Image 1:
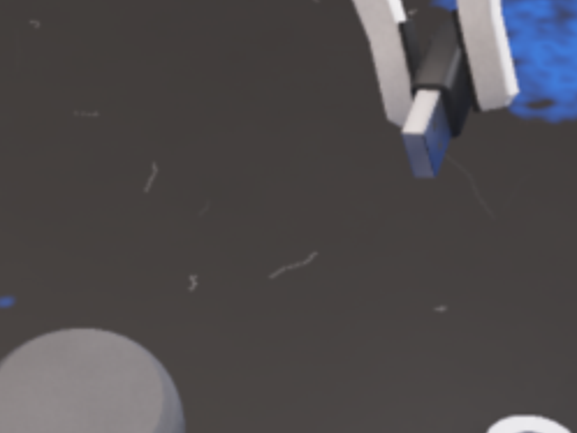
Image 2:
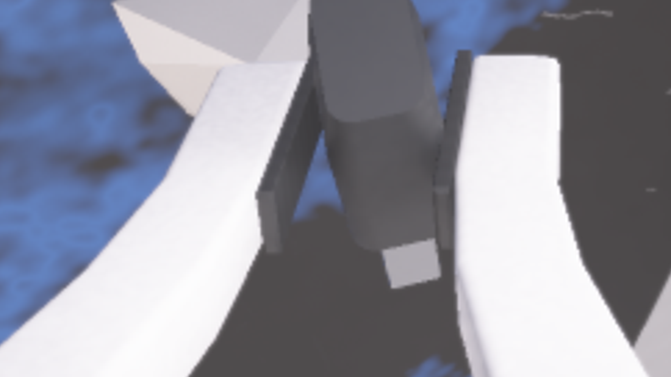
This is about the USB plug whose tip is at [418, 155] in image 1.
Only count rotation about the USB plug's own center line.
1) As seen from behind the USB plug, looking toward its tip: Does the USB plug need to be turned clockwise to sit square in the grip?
yes

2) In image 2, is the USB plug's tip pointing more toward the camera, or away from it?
away

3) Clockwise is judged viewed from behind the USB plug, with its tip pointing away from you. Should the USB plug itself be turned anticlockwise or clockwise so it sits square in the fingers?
clockwise
